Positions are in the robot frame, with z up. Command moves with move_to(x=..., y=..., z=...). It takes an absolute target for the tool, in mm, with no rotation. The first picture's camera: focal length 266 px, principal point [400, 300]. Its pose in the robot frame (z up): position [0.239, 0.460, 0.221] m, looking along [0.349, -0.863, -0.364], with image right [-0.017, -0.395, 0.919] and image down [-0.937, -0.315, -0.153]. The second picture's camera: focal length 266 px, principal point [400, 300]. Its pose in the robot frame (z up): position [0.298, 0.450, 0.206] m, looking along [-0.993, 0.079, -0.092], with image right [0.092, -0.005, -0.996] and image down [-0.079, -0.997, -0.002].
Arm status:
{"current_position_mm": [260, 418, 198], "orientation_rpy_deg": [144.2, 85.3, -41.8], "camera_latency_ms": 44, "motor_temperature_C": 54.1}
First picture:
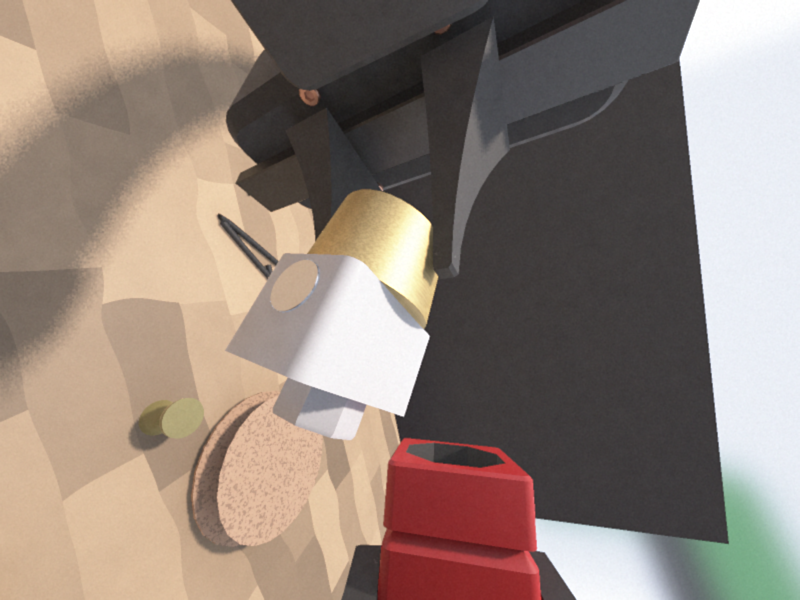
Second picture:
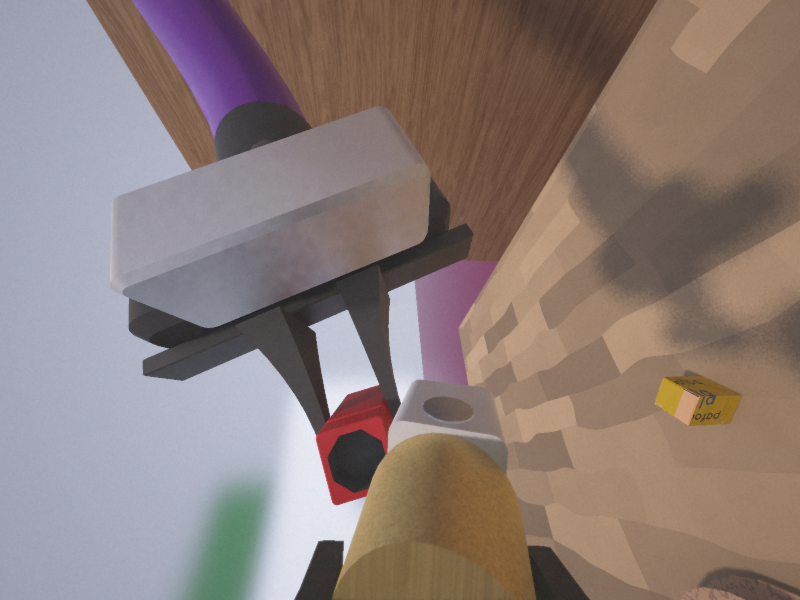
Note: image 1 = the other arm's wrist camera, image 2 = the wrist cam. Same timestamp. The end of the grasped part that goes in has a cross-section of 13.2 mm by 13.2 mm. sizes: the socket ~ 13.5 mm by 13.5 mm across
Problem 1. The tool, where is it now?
[260, 418, 198]
